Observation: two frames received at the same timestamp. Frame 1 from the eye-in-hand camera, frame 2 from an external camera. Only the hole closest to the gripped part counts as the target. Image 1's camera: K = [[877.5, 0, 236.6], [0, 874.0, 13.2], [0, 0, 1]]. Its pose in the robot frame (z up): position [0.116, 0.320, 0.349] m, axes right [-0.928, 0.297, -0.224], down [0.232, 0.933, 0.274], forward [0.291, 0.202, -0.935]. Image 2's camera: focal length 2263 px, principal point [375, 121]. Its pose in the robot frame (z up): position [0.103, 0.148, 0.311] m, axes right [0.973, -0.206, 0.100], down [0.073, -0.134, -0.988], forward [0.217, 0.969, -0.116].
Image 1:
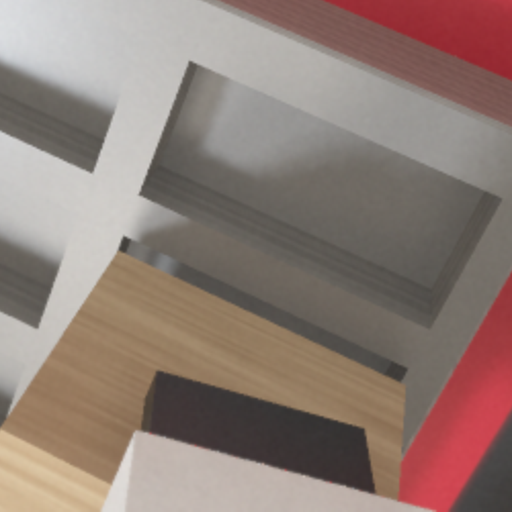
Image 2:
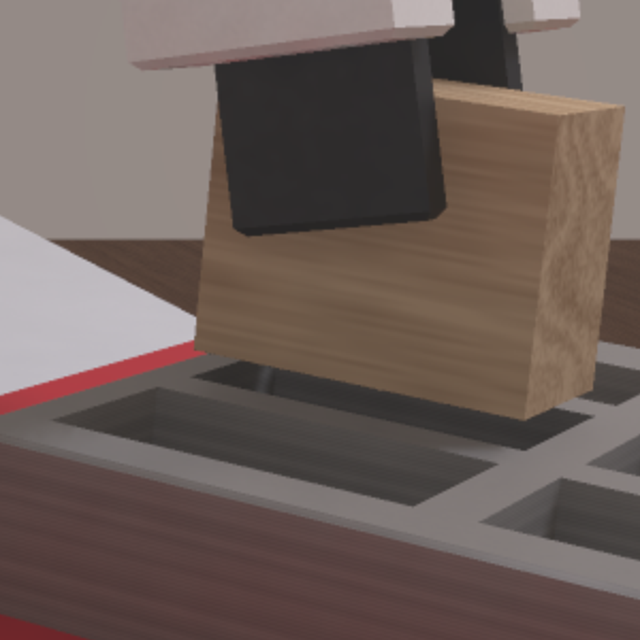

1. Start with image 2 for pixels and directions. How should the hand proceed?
It's lined up and straight, so push it straight in.
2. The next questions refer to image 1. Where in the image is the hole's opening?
[236, 359]
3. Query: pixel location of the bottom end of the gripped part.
[232, 373]
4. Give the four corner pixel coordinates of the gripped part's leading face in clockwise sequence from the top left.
[118, 250], [406, 385], [345, 493], [75, 362]
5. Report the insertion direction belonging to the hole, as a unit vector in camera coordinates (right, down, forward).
[0.22, -0.27, 0.94]
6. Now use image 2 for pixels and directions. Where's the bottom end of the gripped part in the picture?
[393, 370]
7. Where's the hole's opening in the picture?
[392, 396]
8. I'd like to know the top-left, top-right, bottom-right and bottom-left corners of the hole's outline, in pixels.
[189, 377], [277, 349], [595, 416], [525, 451]
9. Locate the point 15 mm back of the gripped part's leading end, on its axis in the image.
[407, 237]
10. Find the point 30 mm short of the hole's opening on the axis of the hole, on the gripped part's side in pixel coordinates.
[420, 129]
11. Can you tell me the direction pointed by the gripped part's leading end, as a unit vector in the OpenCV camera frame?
[-0.10, 0.99, 0.11]
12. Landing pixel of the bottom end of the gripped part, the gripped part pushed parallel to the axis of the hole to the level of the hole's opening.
[390, 396]
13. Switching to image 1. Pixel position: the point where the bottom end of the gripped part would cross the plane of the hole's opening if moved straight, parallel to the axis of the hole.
[238, 358]
